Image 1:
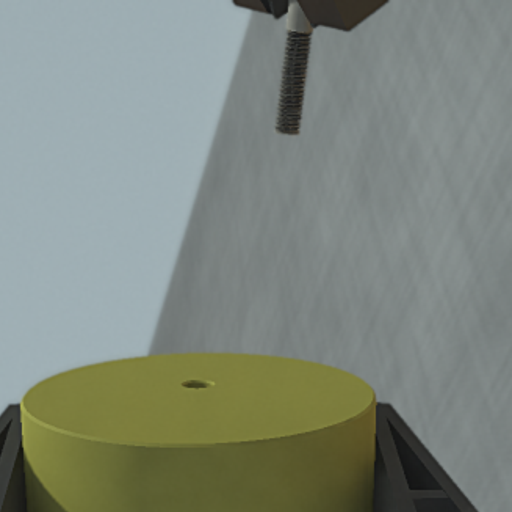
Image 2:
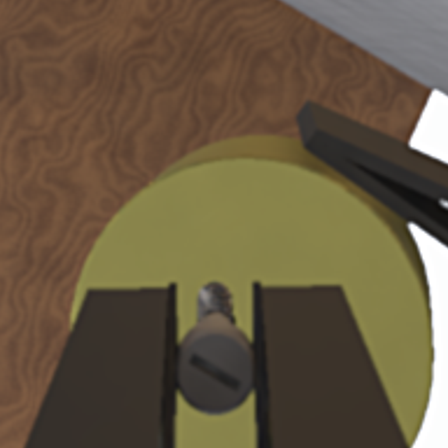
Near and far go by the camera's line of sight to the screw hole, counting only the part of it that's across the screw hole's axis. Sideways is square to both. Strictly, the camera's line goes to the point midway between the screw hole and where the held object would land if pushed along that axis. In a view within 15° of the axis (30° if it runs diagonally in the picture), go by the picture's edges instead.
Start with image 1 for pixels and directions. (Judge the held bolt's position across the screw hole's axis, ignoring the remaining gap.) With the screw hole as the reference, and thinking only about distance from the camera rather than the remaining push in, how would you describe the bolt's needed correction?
Closer to the camera

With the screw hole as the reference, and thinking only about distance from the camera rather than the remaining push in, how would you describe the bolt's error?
Further from the camera than the target

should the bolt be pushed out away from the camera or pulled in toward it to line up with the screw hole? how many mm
pulled in toward the camera, 2.9 mm

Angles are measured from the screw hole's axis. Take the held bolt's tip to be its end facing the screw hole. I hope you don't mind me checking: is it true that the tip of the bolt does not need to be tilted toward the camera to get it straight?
No

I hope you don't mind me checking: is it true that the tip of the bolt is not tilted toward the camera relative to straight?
Yes

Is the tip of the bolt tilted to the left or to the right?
The tip is tilted to the left.

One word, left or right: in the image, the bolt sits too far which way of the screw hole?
right

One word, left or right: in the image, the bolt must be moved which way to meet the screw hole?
left

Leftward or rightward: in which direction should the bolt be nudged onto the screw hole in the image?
Leftward
